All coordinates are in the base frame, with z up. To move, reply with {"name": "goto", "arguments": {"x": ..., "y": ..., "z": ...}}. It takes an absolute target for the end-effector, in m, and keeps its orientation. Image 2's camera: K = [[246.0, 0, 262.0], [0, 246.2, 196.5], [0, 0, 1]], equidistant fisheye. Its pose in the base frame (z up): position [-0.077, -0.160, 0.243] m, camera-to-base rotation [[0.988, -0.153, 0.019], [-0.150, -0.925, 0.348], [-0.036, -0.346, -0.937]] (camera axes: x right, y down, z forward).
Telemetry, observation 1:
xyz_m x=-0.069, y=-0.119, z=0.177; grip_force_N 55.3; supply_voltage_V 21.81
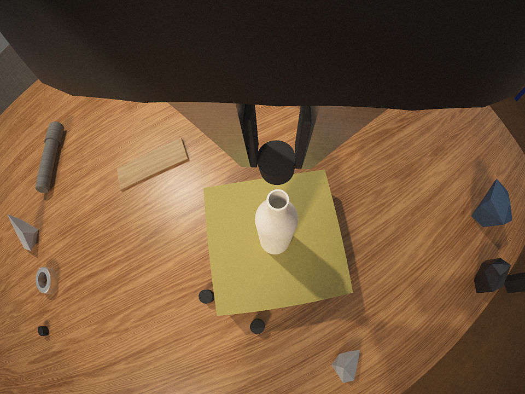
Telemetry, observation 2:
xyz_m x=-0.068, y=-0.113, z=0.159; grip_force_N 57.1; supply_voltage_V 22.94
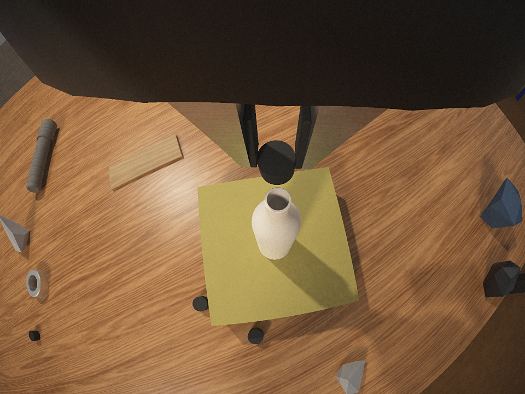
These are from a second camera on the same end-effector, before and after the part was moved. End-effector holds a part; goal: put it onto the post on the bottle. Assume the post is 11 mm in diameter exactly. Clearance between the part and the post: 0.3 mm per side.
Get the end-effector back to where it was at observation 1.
{"name": "goto", "arguments": {"x": -0.069, "y": -0.119, "z": 0.177}}

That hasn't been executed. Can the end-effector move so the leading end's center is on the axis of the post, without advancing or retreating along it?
{"name": "goto", "arguments": {"x": -0.070, "y": -0.126, "z": 0.159}}
